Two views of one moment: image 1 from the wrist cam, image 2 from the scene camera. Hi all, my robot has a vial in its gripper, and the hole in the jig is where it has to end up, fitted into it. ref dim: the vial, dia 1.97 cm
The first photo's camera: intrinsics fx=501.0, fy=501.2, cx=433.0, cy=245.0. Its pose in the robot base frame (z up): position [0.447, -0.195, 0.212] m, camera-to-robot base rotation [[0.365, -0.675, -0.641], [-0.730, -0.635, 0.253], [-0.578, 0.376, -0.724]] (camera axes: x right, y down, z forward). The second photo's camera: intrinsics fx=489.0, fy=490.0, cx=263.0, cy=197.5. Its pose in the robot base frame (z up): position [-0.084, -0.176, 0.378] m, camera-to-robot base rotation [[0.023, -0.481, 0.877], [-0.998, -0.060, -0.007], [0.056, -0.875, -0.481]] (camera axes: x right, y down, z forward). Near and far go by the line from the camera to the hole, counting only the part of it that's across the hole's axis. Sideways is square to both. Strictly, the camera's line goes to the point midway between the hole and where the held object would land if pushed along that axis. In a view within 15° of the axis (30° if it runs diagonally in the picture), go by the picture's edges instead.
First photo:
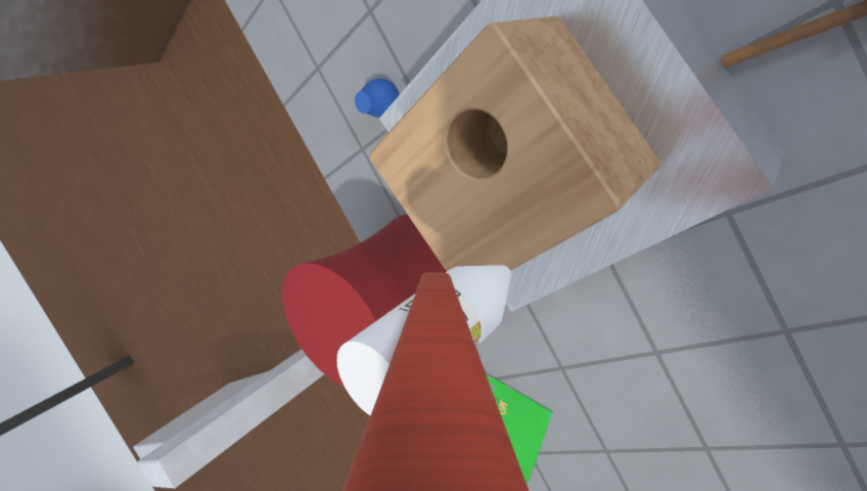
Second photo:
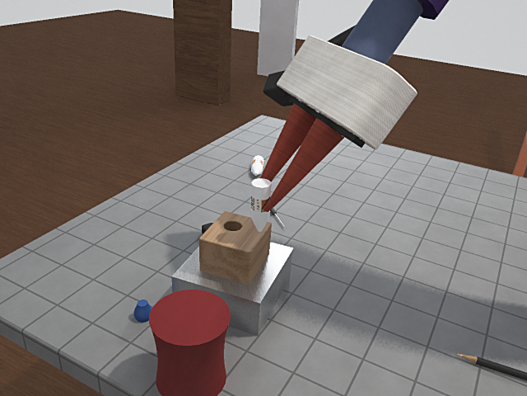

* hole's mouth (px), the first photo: (474, 145)
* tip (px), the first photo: (503, 272)
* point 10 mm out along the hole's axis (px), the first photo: (456, 153)
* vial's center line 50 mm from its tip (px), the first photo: (391, 365)
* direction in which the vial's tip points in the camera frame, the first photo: [0.60, -0.37, 0.71]
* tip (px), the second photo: (259, 230)
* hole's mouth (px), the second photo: (232, 225)
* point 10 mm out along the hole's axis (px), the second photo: (233, 218)
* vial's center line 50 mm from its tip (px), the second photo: (261, 188)
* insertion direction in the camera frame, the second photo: [-0.06, 0.87, 0.48]
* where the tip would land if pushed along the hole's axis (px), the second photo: (259, 238)
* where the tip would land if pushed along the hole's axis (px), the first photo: (519, 259)

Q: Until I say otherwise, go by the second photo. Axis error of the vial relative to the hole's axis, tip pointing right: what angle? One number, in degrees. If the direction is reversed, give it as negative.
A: 1

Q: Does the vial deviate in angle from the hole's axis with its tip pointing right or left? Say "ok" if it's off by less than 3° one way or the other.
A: ok

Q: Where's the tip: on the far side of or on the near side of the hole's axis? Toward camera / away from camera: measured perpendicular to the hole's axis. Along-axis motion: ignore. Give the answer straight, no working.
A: near side

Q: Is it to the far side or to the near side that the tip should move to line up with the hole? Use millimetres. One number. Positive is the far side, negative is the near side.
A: 22.6
